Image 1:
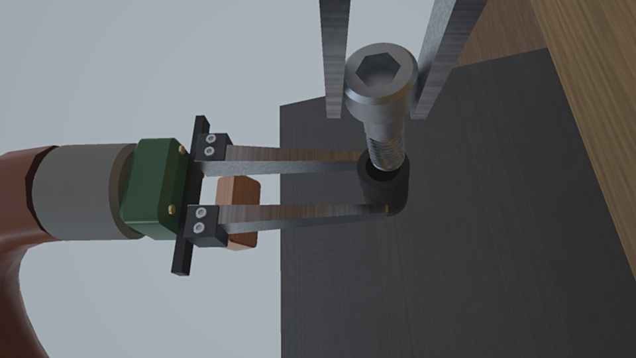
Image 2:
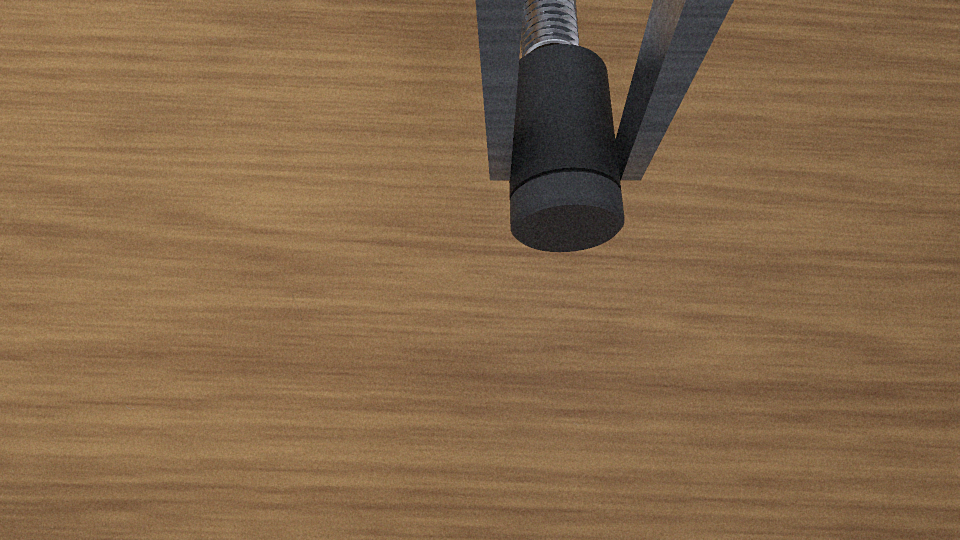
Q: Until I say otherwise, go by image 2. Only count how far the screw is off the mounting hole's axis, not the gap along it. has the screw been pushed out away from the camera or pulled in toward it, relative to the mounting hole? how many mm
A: pushed out away from the camera, 2 mm
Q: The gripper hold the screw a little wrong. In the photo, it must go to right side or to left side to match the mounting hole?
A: Right side
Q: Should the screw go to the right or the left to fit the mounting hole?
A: It should go to the right.
